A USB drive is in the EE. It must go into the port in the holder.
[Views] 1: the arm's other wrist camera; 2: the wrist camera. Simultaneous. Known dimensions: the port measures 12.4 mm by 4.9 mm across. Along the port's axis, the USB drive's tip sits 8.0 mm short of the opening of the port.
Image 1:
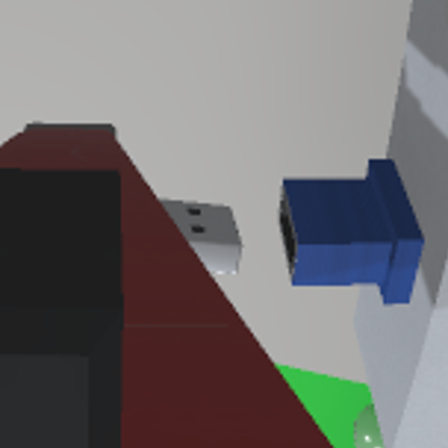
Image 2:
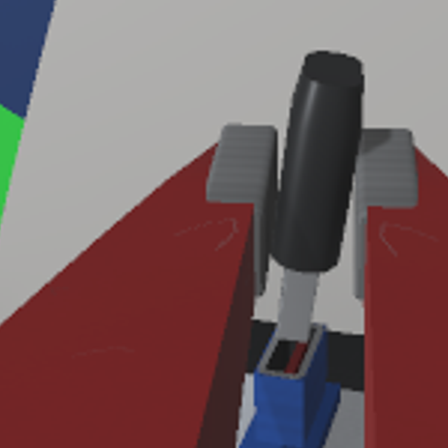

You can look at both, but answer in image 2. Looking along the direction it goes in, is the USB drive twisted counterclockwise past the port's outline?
Yes.
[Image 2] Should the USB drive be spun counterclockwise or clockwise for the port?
Clockwise
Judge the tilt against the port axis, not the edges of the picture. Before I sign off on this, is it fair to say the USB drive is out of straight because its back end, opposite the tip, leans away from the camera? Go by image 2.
No
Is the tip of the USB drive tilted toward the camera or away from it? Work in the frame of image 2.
away
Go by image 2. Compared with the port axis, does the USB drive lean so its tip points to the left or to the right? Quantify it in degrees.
left, 7°
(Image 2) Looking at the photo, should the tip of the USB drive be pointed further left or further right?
It should be pointed further right.
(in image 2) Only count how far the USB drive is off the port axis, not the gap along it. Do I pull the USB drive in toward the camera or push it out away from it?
Push it out away from the camera, 3 mm.
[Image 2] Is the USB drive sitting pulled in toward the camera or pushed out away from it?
Pulled in toward the camera, 3 mm.
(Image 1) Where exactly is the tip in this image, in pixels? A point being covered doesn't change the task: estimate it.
(233, 239)
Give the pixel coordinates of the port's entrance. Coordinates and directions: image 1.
(287, 231)
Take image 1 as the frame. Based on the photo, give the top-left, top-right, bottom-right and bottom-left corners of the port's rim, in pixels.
(283, 191), (296, 246), (291, 273), (279, 217)
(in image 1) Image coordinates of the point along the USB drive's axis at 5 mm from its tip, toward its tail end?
(198, 235)
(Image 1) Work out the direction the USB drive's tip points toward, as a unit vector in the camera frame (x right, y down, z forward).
[0.99, 0.12, 0.05]
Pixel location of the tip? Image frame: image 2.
(293, 316)
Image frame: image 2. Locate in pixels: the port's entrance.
(291, 348)
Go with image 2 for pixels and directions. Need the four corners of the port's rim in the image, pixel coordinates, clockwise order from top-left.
(286, 323), (317, 327), (297, 374), (264, 369)
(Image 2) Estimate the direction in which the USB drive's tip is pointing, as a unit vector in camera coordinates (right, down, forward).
[-0.15, 0.92, 0.35]
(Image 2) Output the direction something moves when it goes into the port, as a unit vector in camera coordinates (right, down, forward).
[-0.02, 0.94, 0.33]
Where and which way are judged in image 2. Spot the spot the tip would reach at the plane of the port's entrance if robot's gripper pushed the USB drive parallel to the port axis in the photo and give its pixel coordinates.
(293, 360)
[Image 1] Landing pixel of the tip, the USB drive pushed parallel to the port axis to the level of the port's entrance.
(291, 238)
